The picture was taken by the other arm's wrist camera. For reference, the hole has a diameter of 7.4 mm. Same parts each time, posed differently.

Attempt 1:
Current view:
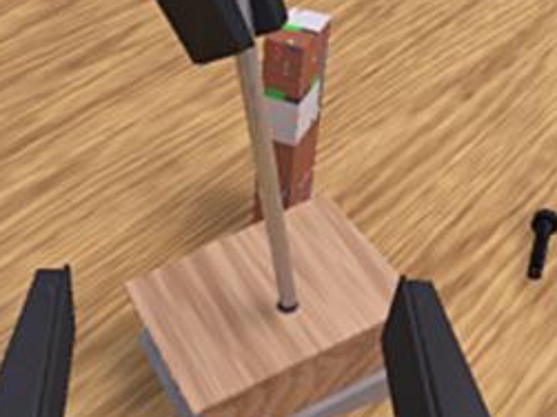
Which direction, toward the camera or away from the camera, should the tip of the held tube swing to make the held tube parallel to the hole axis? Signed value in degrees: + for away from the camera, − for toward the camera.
-1
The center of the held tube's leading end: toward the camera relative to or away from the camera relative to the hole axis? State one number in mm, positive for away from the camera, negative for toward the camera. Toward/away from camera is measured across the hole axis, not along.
-0.4
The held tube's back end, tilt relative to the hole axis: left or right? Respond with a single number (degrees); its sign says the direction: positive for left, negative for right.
1
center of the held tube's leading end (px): [288, 299]
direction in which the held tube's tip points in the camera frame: [0.18, 0.70, 0.70]

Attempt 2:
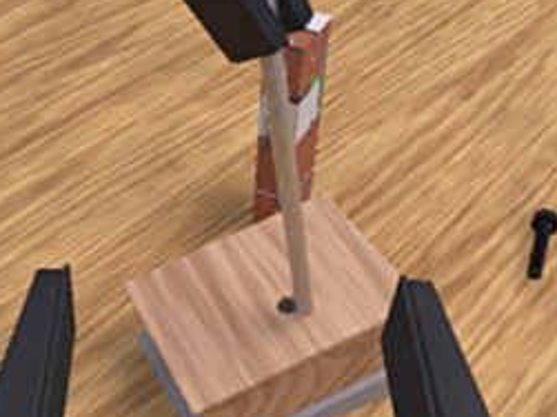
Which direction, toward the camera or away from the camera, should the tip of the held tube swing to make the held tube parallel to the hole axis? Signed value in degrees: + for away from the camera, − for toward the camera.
0
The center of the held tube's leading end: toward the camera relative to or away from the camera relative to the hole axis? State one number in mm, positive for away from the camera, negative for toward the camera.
-5.5
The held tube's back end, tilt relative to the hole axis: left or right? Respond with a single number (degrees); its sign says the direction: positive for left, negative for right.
0
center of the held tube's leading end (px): [304, 309]
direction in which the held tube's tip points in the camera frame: [0.16, 0.72, 0.68]

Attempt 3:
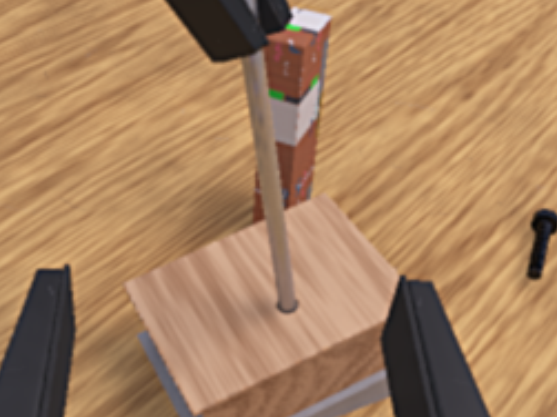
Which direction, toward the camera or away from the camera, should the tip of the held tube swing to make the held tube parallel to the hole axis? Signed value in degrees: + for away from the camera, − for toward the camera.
0
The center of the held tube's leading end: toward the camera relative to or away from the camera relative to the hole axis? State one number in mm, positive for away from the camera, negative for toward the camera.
0.0
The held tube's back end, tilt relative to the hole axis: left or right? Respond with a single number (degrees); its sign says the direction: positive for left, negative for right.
0
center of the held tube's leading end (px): [287, 303]
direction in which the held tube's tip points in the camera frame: [0.16, 0.72, 0.68]

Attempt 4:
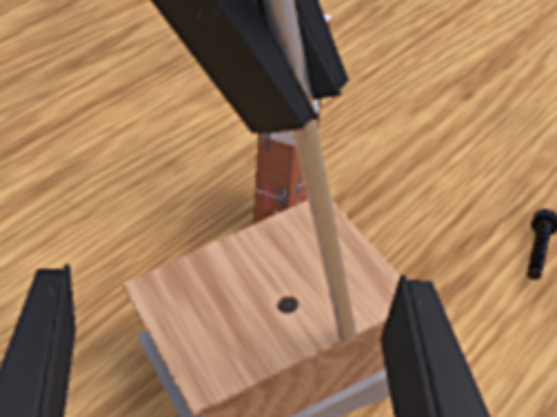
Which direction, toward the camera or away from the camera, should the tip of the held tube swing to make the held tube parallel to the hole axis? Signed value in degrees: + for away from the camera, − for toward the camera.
-7
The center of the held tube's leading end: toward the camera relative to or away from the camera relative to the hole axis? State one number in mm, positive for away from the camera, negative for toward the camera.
-14.3
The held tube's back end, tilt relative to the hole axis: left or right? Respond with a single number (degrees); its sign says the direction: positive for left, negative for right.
4
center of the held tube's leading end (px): [347, 334]
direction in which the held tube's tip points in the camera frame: [0.23, 0.62, 0.75]

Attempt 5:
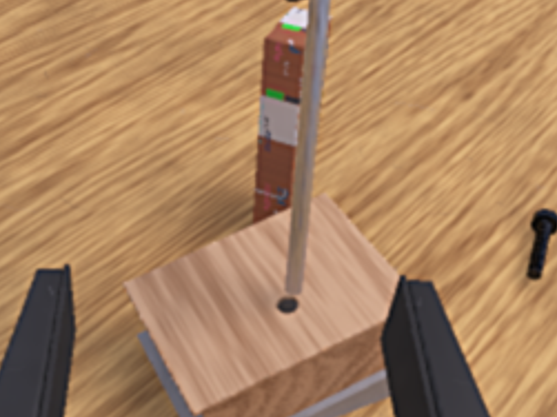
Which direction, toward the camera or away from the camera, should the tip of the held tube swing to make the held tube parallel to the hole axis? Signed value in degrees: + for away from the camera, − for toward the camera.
11
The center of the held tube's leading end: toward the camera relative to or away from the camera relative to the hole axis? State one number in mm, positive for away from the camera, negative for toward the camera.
2.3
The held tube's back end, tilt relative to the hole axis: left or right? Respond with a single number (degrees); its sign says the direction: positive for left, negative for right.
-10
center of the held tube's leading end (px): [293, 289]
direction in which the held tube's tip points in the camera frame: [-0.02, 0.85, 0.53]

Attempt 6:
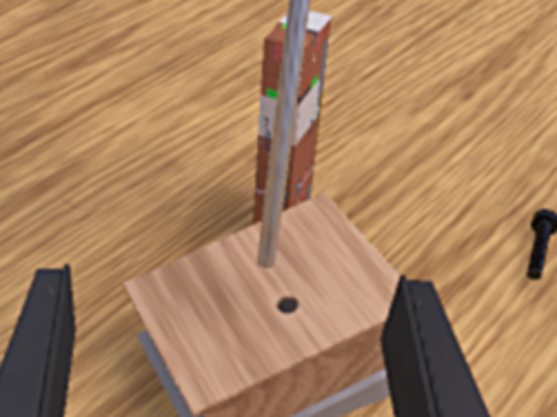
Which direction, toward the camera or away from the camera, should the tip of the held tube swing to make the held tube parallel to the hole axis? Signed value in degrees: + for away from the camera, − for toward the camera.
16
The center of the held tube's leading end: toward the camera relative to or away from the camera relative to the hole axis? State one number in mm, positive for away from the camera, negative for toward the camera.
3.8
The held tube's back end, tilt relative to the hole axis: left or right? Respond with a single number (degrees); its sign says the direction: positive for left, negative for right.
-14
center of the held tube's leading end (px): [265, 263]
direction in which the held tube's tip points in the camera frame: [-0.08, 0.89, 0.46]

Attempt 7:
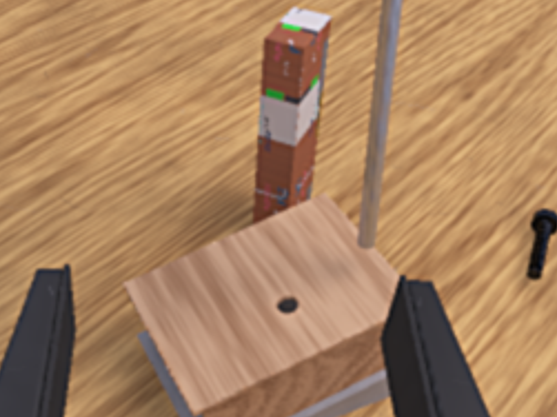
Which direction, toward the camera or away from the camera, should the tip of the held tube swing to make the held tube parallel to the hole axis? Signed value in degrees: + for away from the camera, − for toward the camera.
12
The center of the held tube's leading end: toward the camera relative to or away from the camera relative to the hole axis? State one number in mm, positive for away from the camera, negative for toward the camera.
14.5
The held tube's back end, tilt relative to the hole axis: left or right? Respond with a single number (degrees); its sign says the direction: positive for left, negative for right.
-8
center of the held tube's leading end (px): [366, 243]
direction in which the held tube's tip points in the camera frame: [0.01, 0.84, 0.54]
